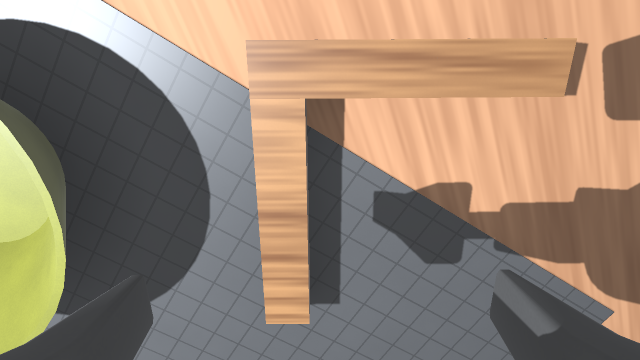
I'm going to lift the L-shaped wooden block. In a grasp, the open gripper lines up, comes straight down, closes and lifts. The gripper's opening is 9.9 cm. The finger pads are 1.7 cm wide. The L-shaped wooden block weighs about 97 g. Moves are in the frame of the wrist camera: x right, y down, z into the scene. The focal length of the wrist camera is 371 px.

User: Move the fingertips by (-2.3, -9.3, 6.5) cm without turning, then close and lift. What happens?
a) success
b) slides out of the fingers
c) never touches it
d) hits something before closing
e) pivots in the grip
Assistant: d

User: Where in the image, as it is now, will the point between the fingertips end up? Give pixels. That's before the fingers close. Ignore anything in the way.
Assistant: (270, 50)

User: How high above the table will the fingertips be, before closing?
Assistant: 1.0 cm
